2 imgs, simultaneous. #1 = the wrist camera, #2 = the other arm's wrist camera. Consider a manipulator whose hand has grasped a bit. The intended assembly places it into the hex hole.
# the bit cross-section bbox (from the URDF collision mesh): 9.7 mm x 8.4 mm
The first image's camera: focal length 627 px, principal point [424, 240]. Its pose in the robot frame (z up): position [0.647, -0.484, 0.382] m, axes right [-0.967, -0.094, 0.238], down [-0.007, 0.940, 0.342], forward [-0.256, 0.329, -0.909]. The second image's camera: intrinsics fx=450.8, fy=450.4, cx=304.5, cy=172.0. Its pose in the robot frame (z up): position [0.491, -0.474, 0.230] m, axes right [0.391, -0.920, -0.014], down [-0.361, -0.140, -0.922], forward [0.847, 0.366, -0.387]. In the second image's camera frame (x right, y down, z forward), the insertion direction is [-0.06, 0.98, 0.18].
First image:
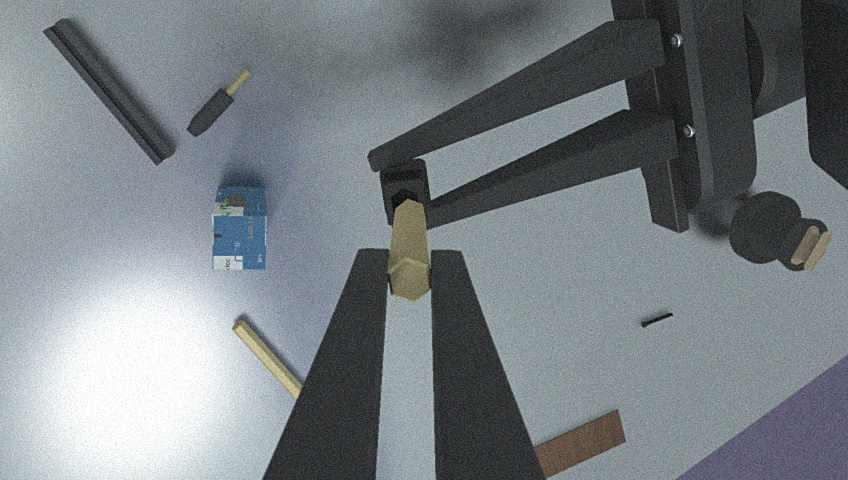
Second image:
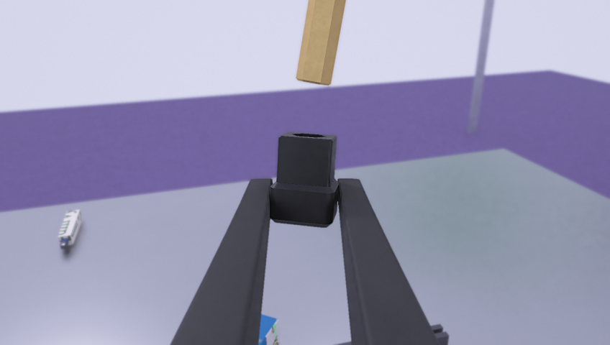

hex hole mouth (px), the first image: [405, 202]
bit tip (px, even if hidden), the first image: [410, 213]
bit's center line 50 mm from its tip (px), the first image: [409, 257]
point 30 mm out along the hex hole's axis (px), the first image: [403, 233]
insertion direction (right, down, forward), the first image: [-0.02, -0.35, 0.94]
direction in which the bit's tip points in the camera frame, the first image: [-0.02, -0.24, 0.97]
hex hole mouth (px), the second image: [308, 135]
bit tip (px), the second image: [312, 83]
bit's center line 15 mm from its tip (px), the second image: [322, 25]
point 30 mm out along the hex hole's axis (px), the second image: [315, 22]
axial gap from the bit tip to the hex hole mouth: 14 mm
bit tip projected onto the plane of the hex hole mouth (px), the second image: [309, 136]
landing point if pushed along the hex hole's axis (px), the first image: [410, 200]

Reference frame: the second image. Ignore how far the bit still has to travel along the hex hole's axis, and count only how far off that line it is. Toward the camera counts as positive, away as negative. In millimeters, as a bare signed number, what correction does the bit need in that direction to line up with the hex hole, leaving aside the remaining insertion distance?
-2

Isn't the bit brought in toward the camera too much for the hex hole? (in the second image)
Yes

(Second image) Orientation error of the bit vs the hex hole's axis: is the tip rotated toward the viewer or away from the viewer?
away

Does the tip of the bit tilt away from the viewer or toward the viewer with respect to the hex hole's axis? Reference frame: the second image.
away

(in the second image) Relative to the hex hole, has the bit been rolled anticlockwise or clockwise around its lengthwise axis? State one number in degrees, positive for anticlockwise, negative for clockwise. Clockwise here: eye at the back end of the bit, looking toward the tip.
1.6

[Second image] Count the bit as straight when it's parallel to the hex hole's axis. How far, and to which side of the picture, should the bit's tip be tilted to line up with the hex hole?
6.4° to the right

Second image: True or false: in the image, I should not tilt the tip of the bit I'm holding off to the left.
True
